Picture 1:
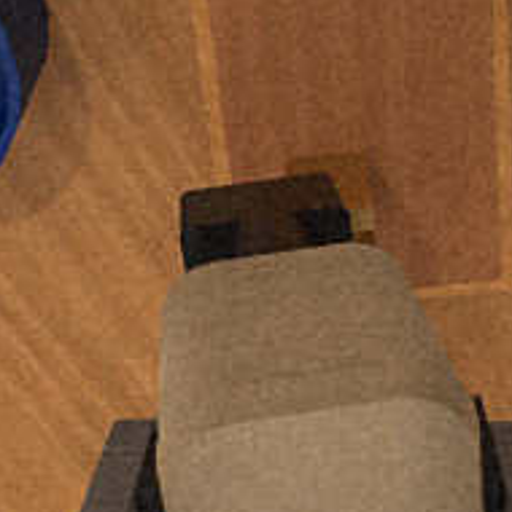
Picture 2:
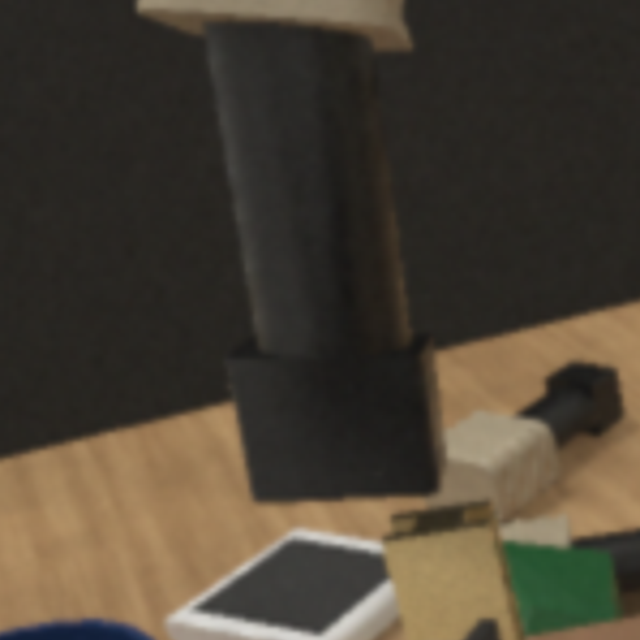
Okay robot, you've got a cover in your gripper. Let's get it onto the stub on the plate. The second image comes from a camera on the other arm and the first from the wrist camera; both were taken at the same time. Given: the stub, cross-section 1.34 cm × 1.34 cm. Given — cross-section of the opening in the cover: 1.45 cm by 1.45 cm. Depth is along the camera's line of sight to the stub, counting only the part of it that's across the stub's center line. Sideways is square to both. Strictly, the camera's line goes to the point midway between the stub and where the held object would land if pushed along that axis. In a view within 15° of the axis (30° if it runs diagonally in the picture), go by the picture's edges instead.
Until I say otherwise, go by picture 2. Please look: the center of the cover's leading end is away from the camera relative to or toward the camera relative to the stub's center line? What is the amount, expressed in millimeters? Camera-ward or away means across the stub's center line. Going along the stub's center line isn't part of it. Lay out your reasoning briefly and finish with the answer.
Picture 2: leading end at [357, 479], stub at [439, 519]
Picture 1: leading end at [265, 254], stub at [331, 254]
Let g be the gap along the axis, d the offset away from picture 2's camera, and s the offset to the right in picture 2
s ≈ -8.6 mm
In picture 2 it looks 7.2 mm out along the axis: 0.97 g + 0.26 d + 0.01 s = 7.2
In picture 1 it looks -0.2 mm out along the axis: 0.32 g - 0.92 d - 0.22 s = -0.2
Solving: g = 6.3 mm, d = 4.5 mm
So: 4.5 mm away
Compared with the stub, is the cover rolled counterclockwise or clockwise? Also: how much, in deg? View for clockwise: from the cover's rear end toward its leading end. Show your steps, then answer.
Across its leading end, its midline runs from [266, 483] to [444, 475]
Matched to the stub, that would run from [266, 483] to [444, 476]
So it's rolled about 1° counterclockwise
So: 1 degree counterclockwise
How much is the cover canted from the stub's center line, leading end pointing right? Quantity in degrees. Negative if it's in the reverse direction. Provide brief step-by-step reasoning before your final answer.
Leading end at [357, 479]
50 mm back along its center line: [295, 63]
If it were straight, that would be at [241, 63]
The difference has a component of 52.6 px right
At about 9.53 px/mm, that's 52.6 / 9.53 = 5.5 mm
Its rear end leans asin(5.5 / 50) = 6° that way, so its leading end points left
So: -6
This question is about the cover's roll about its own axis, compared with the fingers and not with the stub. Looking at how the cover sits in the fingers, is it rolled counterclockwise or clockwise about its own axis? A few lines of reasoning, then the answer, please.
Across its leading end, its midline runs from [266, 483] to [444, 475]
Square in the fingers, that would run from [268, 481] to [443, 478]
So it's rolled about 7° counterclockwise
So: counterclockwise
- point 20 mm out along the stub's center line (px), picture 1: [332, 303]
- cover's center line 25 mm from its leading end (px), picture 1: [279, 317]
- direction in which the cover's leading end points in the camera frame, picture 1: [-0.11, -0.42, 0.90]
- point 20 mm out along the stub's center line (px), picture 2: [402, 371]
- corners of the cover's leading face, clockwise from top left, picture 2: [280, 463], [448, 457], [440, 496], [249, 505]
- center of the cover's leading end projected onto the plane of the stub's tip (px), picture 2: [369, 524]
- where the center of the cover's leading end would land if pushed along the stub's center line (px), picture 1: [267, 240]
